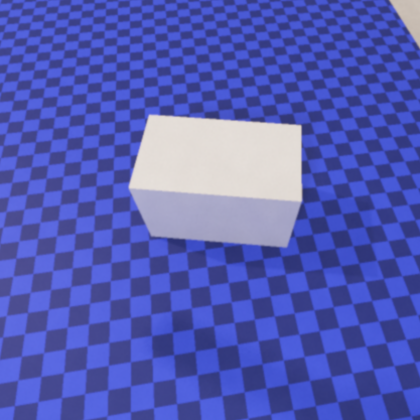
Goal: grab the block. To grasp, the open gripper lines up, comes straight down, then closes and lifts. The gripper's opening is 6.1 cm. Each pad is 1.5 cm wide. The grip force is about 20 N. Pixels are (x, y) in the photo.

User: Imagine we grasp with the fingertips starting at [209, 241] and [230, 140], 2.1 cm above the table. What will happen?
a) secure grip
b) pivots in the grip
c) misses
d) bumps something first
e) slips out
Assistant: a
